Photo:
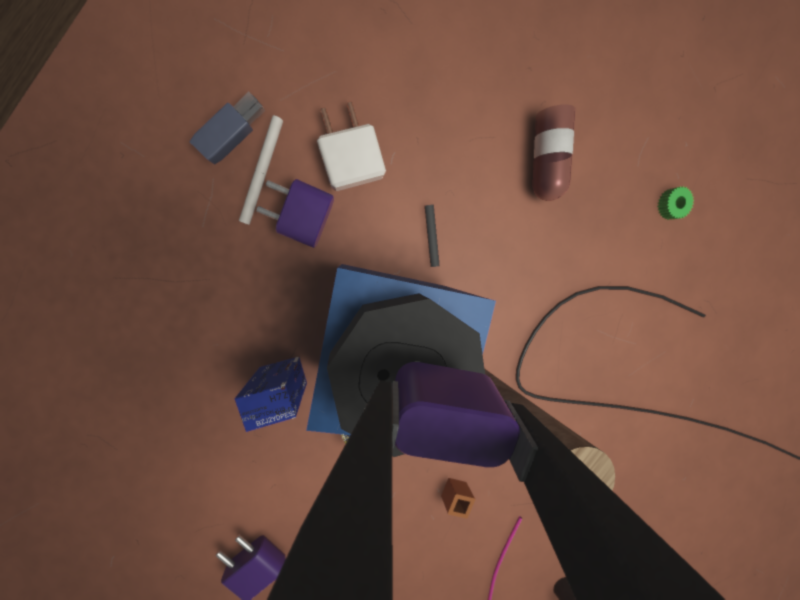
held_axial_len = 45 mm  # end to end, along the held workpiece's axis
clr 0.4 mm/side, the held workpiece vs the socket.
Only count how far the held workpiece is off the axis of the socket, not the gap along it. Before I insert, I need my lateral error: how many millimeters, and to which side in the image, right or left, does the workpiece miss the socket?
15.4 mm, right
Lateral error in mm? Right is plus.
15.4 mm
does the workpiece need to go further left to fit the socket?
yes
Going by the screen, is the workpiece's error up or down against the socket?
The error is up on the screen.
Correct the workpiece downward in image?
Yes
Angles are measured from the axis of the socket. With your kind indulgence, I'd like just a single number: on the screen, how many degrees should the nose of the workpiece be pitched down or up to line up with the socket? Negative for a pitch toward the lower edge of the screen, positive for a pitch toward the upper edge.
-8°
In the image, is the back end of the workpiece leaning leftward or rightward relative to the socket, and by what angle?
Leftward, 8°
